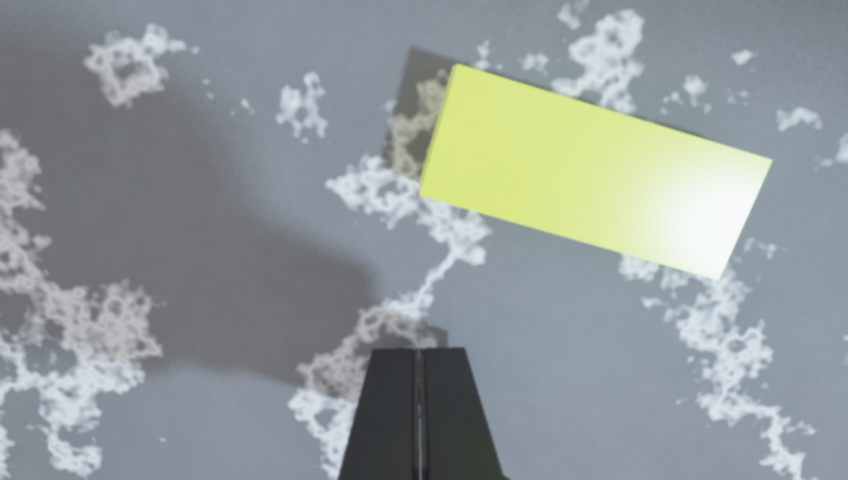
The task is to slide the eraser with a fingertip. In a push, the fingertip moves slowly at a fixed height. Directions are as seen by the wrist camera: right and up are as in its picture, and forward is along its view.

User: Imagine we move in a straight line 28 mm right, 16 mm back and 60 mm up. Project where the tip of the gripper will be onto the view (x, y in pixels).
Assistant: (572, 80)

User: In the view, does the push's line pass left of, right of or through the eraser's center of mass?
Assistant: Left of it

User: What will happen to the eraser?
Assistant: It slides, and turns clockwise by about 55° (seen from above).

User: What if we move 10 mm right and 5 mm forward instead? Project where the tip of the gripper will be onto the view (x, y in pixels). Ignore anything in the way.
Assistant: (464, 381)
